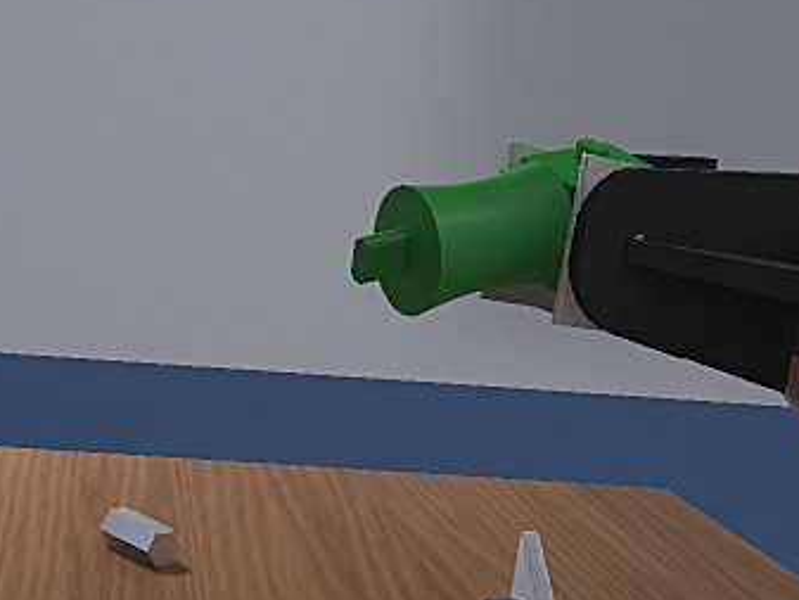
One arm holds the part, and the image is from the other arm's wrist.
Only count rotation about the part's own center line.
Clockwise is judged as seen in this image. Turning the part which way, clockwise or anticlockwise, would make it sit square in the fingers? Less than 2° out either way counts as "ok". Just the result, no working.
Anticlockwise
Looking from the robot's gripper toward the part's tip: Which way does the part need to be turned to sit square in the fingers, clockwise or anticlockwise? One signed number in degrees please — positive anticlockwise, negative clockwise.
-16
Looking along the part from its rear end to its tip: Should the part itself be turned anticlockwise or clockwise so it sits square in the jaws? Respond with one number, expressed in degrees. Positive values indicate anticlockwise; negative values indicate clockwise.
-16
